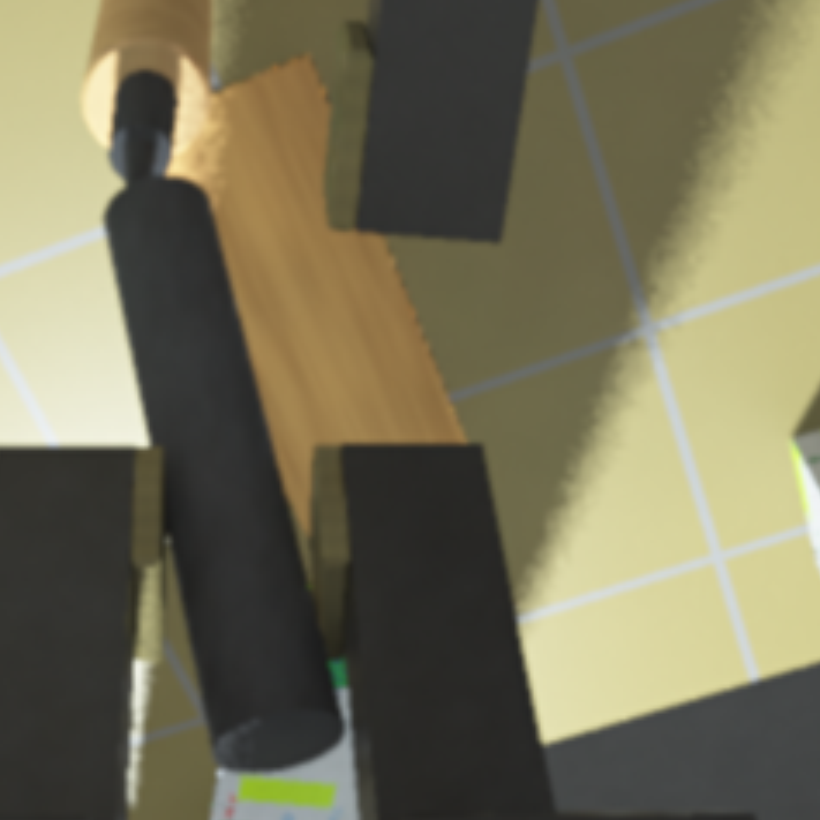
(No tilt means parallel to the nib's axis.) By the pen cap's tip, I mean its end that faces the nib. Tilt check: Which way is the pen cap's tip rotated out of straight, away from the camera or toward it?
The tip is rotated 21° toward the camera.
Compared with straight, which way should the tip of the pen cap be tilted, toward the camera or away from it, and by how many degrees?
Away from the camera, 21°
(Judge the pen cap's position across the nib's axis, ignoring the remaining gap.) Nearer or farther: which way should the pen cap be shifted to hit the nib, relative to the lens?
Farther
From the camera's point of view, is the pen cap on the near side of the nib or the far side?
The near side.
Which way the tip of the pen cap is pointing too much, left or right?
It points too much to the left.
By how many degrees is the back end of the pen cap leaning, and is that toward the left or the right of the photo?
13°, toward the right.
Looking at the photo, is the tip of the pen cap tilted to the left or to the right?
To the left.
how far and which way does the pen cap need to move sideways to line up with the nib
2.2 mm left
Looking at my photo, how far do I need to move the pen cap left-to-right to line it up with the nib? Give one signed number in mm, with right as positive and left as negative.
-2.2 mm
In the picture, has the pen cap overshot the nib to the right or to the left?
It has overshot to the right.
